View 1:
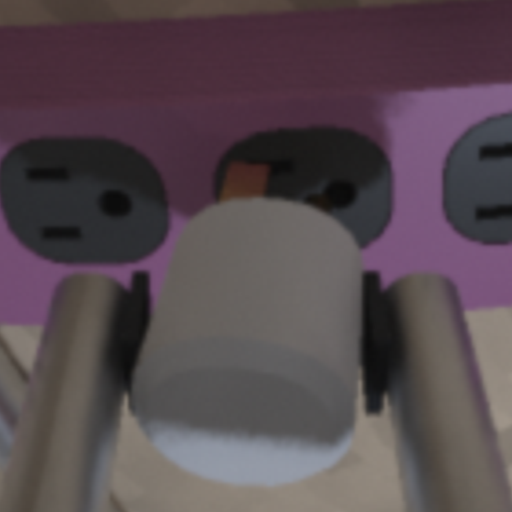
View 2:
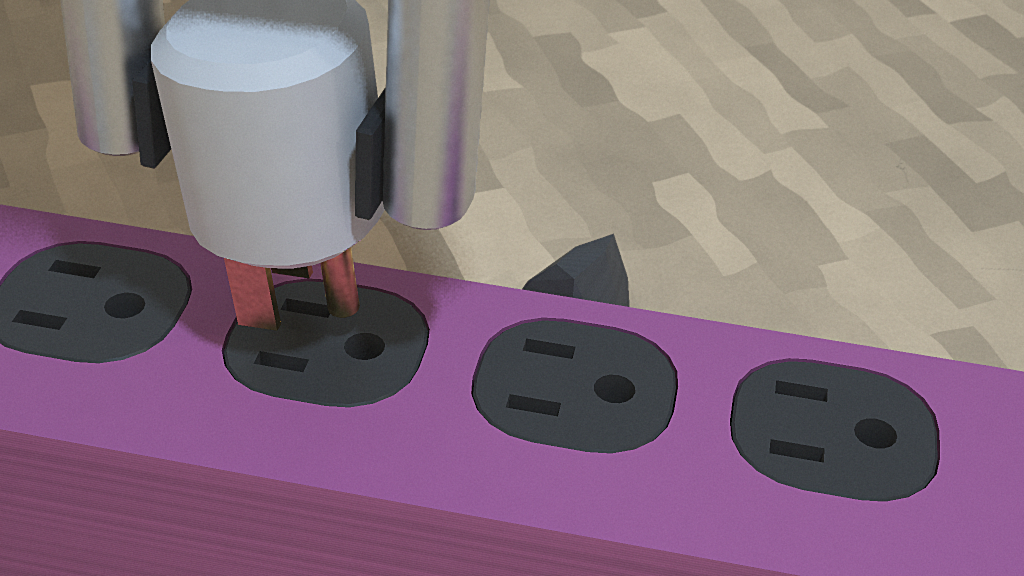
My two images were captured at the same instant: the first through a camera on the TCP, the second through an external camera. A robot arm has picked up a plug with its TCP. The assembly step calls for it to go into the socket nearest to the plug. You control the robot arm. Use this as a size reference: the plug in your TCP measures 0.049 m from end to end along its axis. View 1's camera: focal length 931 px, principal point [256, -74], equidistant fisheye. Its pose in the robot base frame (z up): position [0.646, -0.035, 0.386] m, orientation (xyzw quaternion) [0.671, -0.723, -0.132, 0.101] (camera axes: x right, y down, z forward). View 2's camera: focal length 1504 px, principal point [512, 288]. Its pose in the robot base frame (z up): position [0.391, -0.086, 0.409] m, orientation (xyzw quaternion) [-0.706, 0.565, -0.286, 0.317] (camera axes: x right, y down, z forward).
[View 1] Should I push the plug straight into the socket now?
No. Tilt the plug's rear end 5° right, pivoting on its leading end. Twist it 5° counterclockwise, as seen from its rear end. Move the plug 4 mm right and 2 mm to the far side. Then slide it straight in.
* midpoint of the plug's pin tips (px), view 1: [281, 200]
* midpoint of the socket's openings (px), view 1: [304, 197]
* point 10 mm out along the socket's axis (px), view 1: [305, 233]
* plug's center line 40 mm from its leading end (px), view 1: [249, 380]
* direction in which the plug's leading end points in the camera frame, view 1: [0.13, -0.34, 0.93]
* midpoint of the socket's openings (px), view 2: [327, 339]
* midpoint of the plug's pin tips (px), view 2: [308, 304]
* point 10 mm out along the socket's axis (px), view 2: [324, 288]
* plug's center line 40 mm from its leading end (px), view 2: [267, 75]
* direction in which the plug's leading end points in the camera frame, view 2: [0.05, 0.78, 0.63]
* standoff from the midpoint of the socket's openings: 4 mm
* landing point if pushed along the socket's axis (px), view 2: [309, 325]
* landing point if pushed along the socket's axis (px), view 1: [281, 185]
